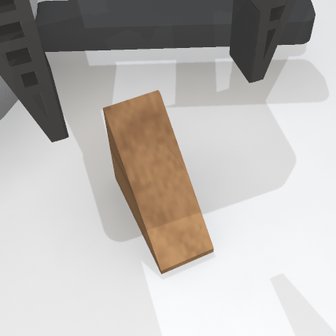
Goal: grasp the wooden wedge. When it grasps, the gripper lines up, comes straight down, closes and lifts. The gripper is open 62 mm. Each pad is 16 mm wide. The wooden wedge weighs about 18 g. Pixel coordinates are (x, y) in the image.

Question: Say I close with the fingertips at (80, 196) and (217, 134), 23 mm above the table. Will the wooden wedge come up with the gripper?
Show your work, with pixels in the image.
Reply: Way in: clear.
The fingers overlap it by 17 mm from their tips.
Width at the pads: 23 mm
Once gripped, the pads press on it head-on.
Weight: about 18 g
Center of mass: (153, 178), 2 mm horizontally from the middle of where it's gripped
The pads can hold that.
Answer: Yes.
